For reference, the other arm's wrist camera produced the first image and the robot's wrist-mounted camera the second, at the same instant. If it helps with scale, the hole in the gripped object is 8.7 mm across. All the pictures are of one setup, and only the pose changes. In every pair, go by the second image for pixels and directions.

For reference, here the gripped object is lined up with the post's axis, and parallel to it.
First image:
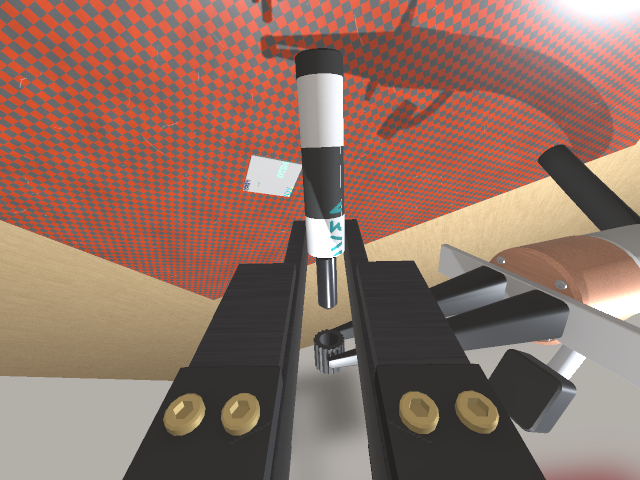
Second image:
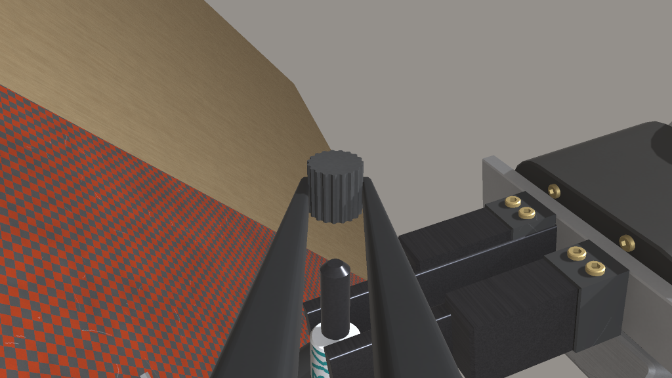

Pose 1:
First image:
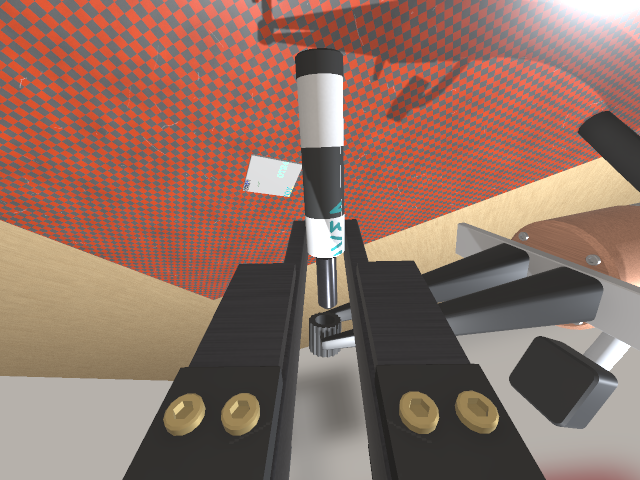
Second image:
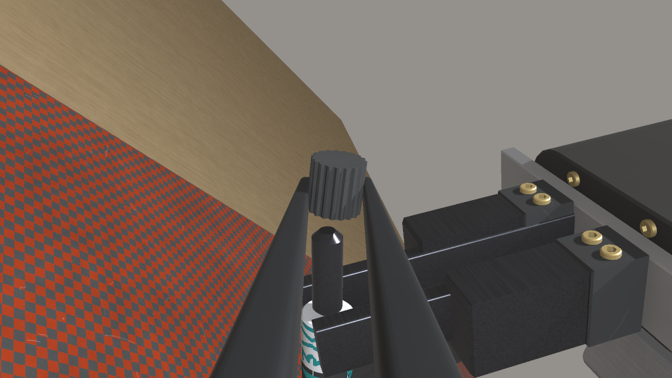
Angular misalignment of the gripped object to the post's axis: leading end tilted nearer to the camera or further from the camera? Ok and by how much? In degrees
3.9° nearer
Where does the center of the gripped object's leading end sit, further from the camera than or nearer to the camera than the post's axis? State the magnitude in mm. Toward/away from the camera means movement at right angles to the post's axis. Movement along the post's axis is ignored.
2 mm further

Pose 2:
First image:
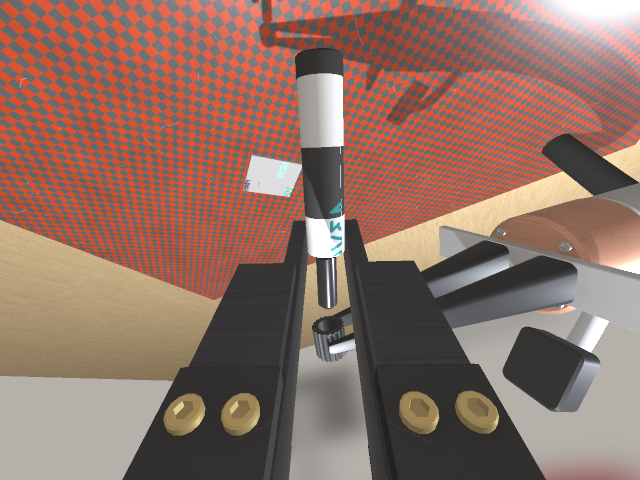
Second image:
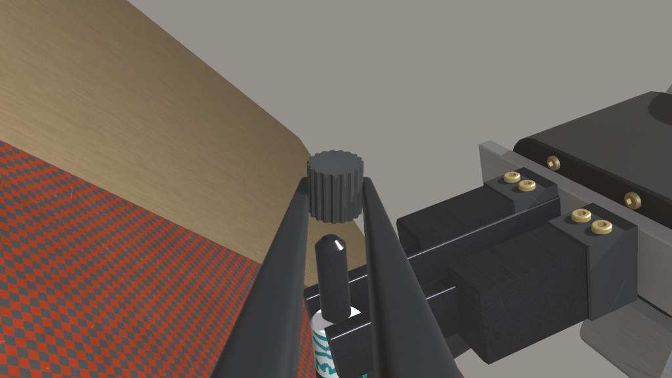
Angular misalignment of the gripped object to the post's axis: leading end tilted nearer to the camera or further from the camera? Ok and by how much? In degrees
5.0° further
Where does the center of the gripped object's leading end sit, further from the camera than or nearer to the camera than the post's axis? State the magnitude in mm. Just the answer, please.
1 mm further

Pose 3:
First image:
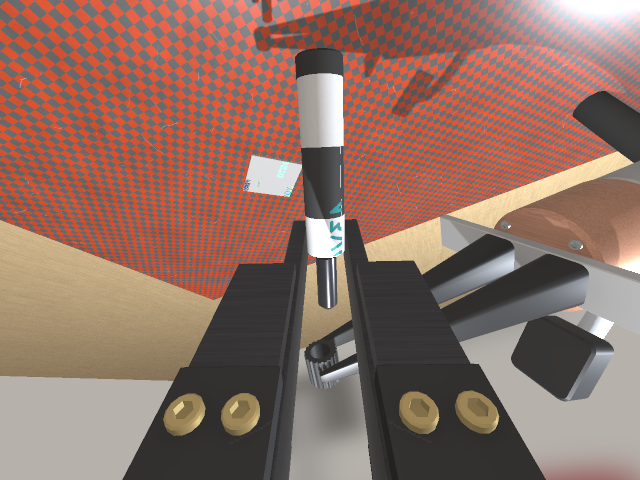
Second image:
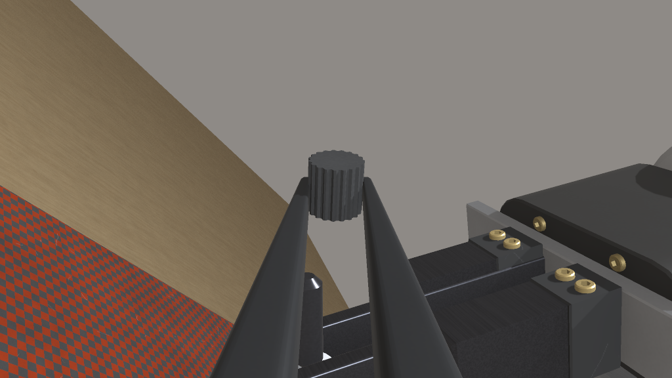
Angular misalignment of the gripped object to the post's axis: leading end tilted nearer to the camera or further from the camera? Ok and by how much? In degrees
6.9° further
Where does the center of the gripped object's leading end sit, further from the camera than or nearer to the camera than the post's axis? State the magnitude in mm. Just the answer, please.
6 mm further
